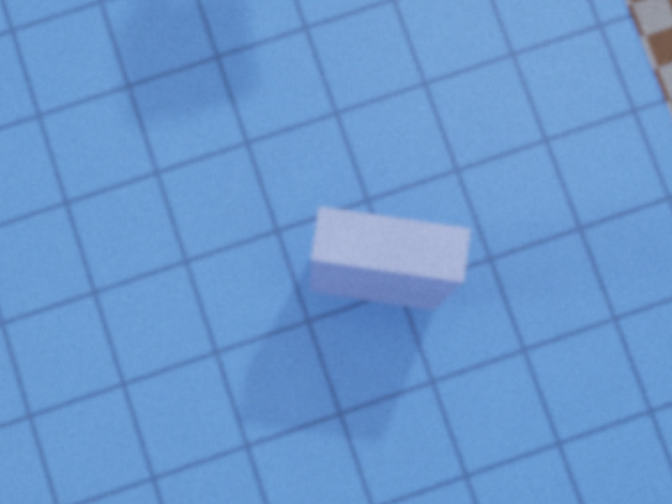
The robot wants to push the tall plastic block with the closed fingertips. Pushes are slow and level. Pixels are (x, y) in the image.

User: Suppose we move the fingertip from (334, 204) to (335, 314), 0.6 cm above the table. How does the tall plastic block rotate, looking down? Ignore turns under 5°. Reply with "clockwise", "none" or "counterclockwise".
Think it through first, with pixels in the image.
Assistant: In the image, it goes mostly down.
The center of mass is at (382, 263). Projected to the push's height, it's at (376, 277).
The push's line passes left of the center of mass.
Pushing down, left of the center of mass, turns it counterclockwise.
Answer: counterclockwise
